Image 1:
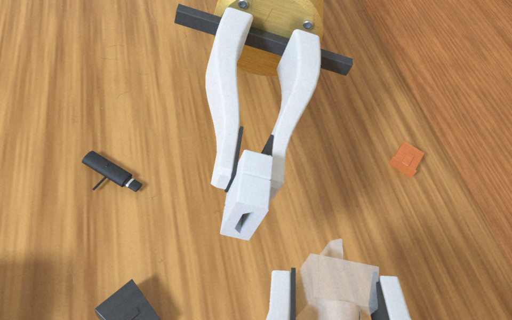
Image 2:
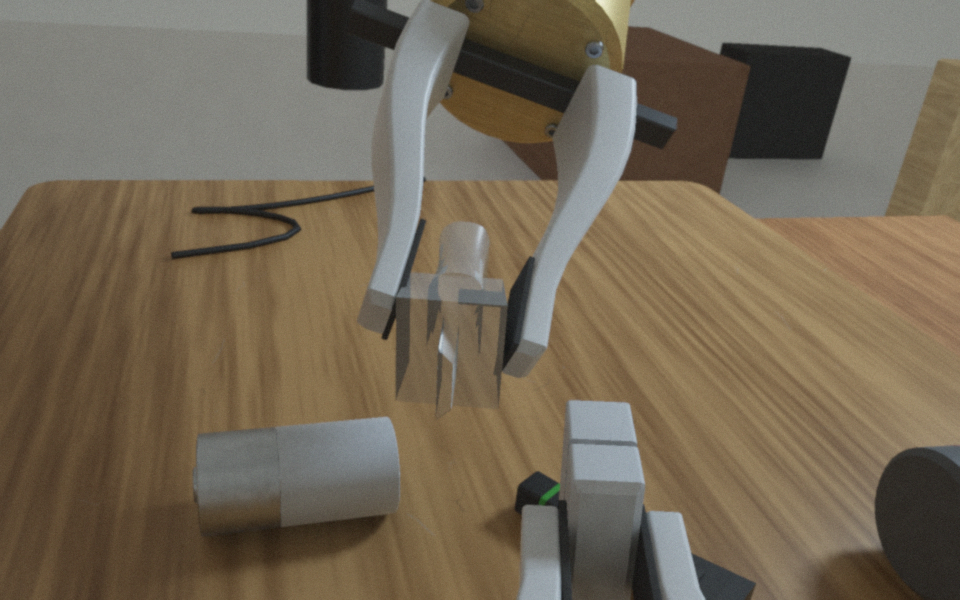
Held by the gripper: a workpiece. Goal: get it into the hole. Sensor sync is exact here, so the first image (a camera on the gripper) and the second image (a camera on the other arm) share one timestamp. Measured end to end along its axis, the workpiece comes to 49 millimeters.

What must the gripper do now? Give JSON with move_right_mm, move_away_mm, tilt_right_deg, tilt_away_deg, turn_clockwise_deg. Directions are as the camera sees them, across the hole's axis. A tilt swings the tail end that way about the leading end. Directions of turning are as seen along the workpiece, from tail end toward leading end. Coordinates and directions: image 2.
{"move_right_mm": 29.0, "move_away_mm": 9.9, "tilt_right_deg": 0, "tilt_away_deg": 5, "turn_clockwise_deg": 3}
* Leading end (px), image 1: (328, 249)
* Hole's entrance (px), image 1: (242, 222)
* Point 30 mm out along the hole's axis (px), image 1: (232, 304)
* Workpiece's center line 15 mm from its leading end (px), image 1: (329, 290)
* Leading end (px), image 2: (444, 386)
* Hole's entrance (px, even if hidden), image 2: (592, 459)
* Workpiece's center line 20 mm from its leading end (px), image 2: (453, 330)
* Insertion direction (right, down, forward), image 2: [-0.06, 0.44, -0.89]
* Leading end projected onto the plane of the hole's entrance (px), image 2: (440, 410)
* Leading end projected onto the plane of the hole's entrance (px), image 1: (328, 228)
